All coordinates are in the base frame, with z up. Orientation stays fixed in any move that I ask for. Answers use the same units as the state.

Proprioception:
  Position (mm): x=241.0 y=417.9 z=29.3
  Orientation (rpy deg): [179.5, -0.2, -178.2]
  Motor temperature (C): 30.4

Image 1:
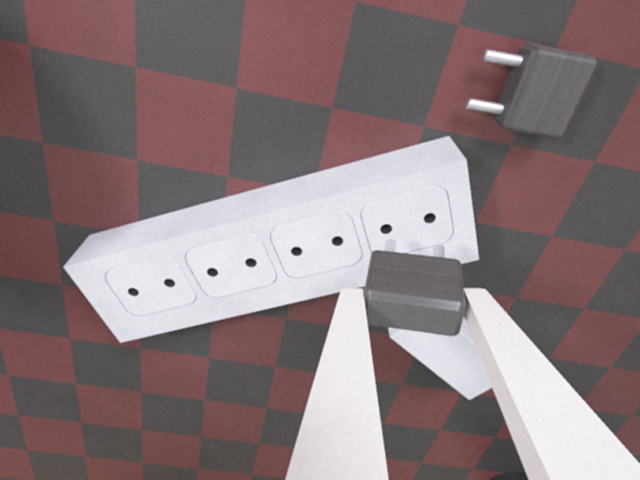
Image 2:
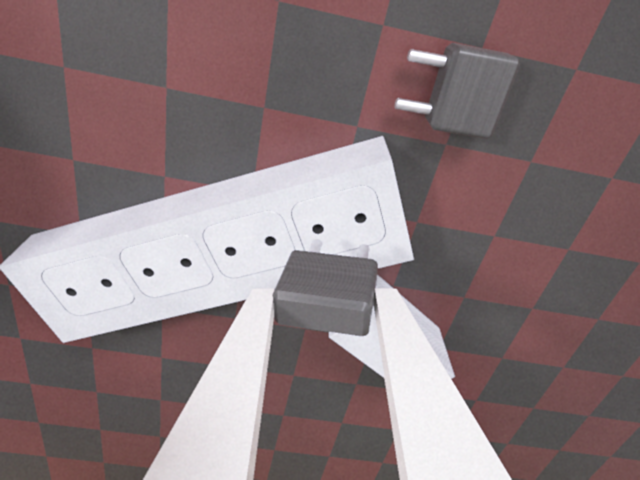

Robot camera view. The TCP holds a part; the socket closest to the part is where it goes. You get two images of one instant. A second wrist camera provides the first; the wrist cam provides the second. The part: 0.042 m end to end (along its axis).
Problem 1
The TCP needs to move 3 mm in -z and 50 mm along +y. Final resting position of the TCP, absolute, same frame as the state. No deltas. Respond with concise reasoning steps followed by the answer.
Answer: Now at x=241.0 y=417.9 z=29.3
Move by x=0.0 y=50.0 z=-3.0
x: 241.0 + 0.0 = 241.0
y: 417.9 + 50.0 = 467.9
z: 29.3 - 3.0 = 26.3
So: x=241.0 y=467.9 z=26.3
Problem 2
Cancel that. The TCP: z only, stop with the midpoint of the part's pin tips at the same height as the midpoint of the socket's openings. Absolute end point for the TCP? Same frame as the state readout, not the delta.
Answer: x=241.0 y=417.9 z=12.9
